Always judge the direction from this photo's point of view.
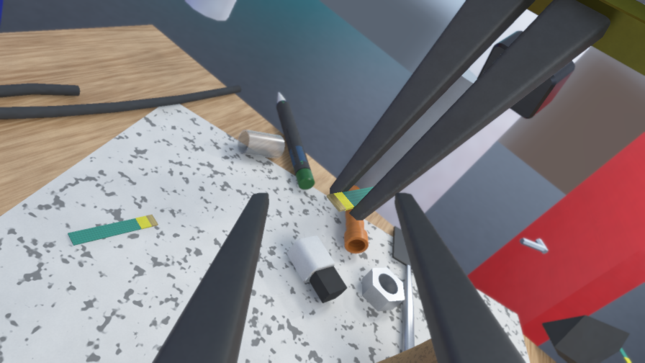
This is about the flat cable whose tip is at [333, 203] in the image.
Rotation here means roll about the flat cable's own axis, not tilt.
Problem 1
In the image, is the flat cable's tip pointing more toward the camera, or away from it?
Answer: toward
